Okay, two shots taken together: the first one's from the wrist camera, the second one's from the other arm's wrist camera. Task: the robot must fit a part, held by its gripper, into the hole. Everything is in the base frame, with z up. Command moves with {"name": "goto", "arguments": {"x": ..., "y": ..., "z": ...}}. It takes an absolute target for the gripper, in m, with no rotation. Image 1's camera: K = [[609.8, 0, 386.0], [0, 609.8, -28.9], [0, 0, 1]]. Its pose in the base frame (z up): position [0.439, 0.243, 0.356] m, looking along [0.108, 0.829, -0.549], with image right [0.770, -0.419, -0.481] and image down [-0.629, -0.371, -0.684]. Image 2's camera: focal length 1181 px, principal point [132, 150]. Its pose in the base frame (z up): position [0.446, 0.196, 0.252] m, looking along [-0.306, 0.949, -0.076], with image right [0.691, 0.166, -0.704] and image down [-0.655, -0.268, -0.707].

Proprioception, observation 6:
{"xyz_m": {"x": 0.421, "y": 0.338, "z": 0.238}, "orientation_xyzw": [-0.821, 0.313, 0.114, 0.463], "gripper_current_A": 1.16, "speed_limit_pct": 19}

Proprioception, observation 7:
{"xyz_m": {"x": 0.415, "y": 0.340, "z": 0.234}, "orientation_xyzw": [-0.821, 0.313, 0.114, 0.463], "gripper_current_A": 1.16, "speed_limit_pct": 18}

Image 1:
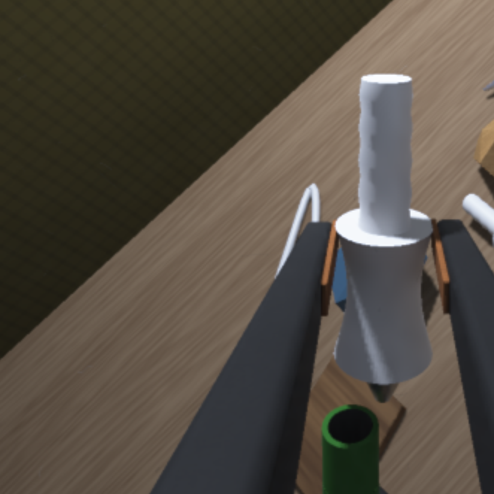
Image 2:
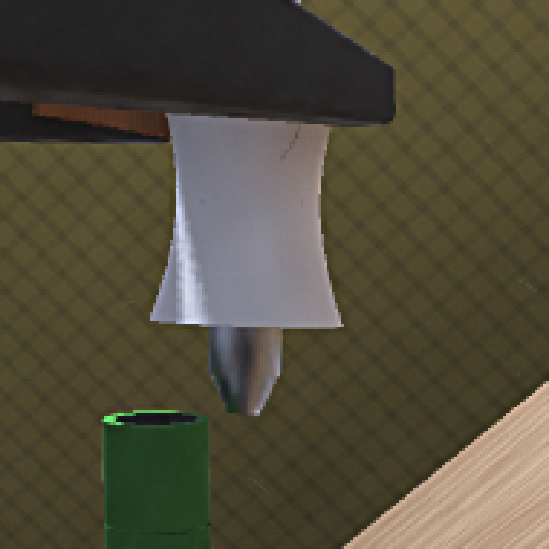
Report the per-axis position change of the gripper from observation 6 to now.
{"x": -0.006, "y": 0.002, "z": -0.004}
